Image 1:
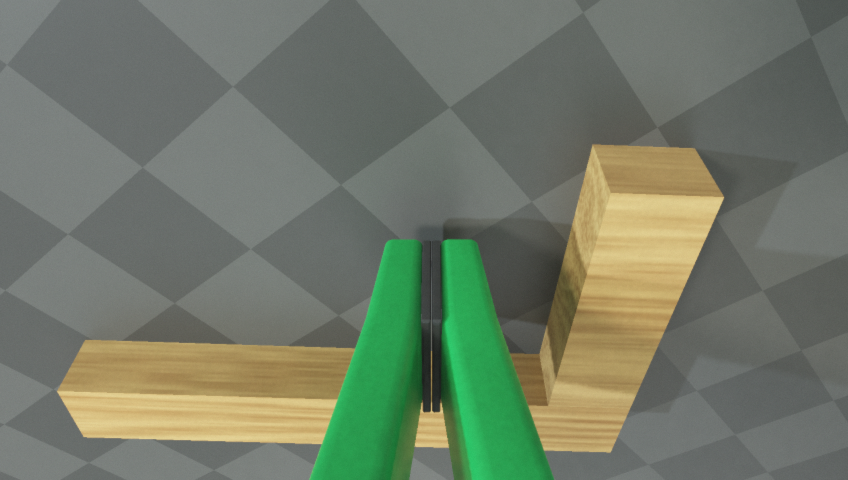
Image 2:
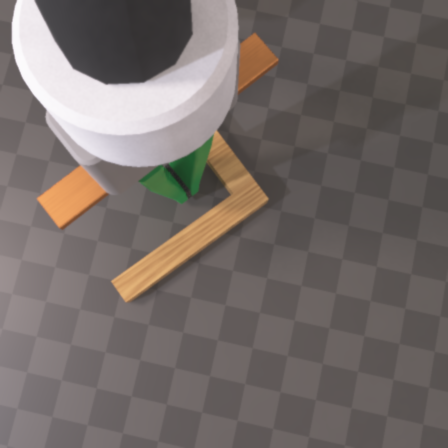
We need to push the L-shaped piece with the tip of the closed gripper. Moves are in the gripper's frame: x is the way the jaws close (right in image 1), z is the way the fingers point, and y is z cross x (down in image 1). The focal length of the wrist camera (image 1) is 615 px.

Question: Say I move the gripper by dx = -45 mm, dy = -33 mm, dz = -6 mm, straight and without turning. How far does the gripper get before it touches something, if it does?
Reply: All the way

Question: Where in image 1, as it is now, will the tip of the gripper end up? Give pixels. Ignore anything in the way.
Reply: (99, 147)
